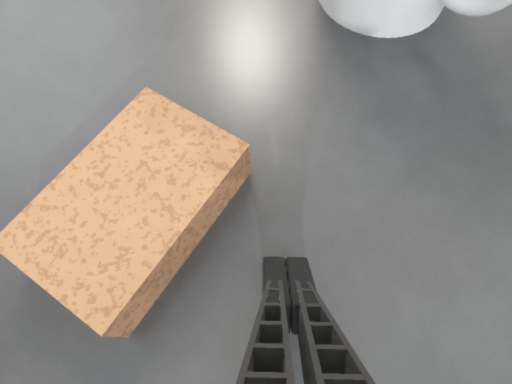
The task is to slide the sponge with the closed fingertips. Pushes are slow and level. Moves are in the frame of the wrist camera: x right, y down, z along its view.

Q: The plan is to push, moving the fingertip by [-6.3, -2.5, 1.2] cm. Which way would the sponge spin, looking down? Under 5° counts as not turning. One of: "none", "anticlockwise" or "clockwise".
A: none

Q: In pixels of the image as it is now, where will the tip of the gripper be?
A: [150, 210]

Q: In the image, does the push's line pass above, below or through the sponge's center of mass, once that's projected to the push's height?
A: Through it
